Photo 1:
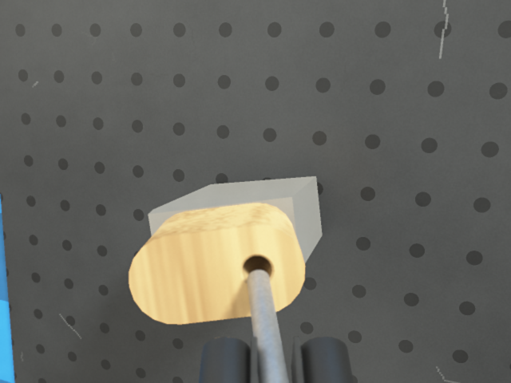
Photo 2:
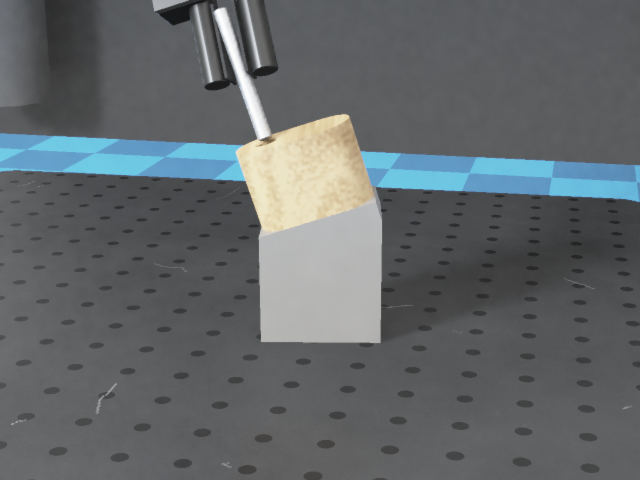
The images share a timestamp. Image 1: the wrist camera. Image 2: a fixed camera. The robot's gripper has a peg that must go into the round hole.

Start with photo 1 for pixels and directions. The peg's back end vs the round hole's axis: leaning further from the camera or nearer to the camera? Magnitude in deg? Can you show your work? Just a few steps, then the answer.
If it were straight, the peg would be seen about 20° from end-on
It's seen about 37° from end-on
Its back end leans 37 - 20 = 17° further from the camera, so its tip points nearer to the camera
Answer: 17 degrees further

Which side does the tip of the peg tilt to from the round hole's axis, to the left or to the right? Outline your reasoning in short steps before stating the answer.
Tip at [258, 277]
20 mm back along its center line: [266, 336]
If it were straight, that would be at [258, 311]
The difference has a component of 8.1 px to the right
At about 4.89 px/mm, that's 8.1 / 4.89 = 1.7 mm
Its back end leans asin(1.7 / 20) = 5° that way, so its tip points to the left
Answer: Left

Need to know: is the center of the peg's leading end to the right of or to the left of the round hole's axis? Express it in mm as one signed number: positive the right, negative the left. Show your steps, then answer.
Tip at [258, 277], round hole at [257, 270]
Gap along the axis ≈ 0.8 mm
Pushed straight in, it lands at [258, 276]
Its miss has a component of 0.8 px to the right
Scale that way ≈ 4.05 px/mm
Offset = 0.8 / 4.05 = 0.2 mm
Answer: 0.2

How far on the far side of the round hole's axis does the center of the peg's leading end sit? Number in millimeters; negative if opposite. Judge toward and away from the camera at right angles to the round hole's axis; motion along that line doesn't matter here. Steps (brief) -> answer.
Photo 1: tip at [258, 277], round hole at [257, 270]
Photo 2: tip at [265, 139], round hole at [266, 142]
Let g be the gap along the axis, d the offset away from photo 1's camera, and s the offset to the right in photo 1
s ≈ 0.2 mm
In photo 1 it looks 1.7 mm out along the axis: 0.32 g + 0.95 d = 1.7
In photo 2 it looks 1.1 mm out along the axis: 0.98 g + 0.18 d + 0.05 s = 1.1
Solving: g = 0.8 mm, d = 1.5 mm
Answer: 1.5
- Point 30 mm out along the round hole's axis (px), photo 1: [257, 324]
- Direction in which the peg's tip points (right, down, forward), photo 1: [-0.09, -0.44, 0.89]
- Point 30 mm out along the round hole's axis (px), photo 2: [239, 64]
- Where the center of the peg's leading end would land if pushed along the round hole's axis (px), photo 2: [266, 141]
